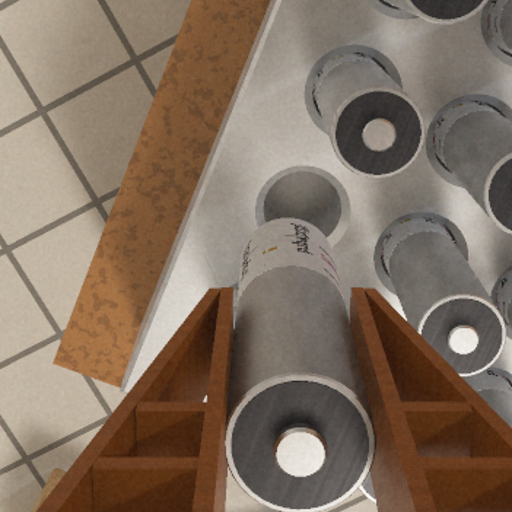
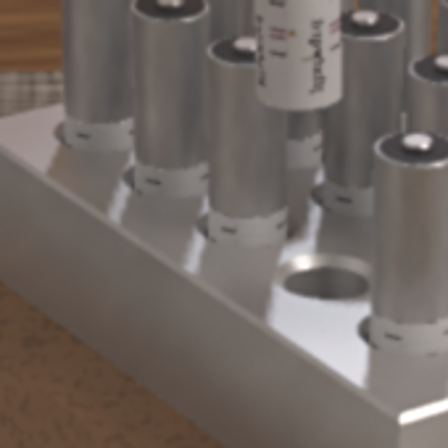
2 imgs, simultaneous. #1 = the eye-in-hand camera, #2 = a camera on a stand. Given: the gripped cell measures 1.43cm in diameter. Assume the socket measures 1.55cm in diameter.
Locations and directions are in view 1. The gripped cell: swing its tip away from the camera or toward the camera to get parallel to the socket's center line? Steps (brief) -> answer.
Tip at [287, 261]
50 mm back along its center line: [300, 446]
If it were straight, that would be at [304, 466]
The difference has a component of 20.1 px toward the camera
At about 9.65 px/mm, that's 20.1 / 9.65 = 2.1 mm
Its tail end leans asin(2.1 / 50) = 2° that way, so its tip points away from the camera
Answer: Toward
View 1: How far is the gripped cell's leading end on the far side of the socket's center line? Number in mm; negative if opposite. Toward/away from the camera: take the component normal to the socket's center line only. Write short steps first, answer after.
View 1: tip at [287, 261], socket at [302, 211]
View 2: tip at [299, 96], socket at [326, 276]
Let g be the gap along the axis, d the offset away from view 1's camera, and s the offset to the right in view 1
s ≈ -3.7 mm
In view 1 it looks 7.2 mm out along the axis: 0.32 g + 0.95 d + 0.03 s = 7.2
In view 2 it looks 30.2 mm out along the axis: 0.9 g - 0.19 d + 0.38 s = 30.2
Solving: g = 34.3 mm, d = -3.9 mm
Answer: -3.9
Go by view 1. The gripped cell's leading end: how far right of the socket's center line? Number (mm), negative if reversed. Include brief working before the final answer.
Tip at [287, 261], socket at [302, 211]
Gap along the axis ≈ 34.1 mm
Pushed straight in, it lands at [281, 195]
Its miss has a component of 18.9 px left
Scale that way ≈ 5.12 px/mm
Offset = 18.9 / 5.12 = 3.7 mm
Answer: -3.7
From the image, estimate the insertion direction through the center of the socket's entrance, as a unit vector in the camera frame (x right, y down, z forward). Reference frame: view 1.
[0.00, -0.19, 0.98]
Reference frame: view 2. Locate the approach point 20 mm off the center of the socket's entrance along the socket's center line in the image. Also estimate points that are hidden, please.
[328, 170]
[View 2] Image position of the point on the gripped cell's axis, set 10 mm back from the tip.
[298, 39]
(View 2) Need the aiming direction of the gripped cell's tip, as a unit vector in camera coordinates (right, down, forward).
[0.00, 0.83, 0.55]
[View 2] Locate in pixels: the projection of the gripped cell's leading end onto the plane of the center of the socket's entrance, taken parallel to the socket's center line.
[297, 280]
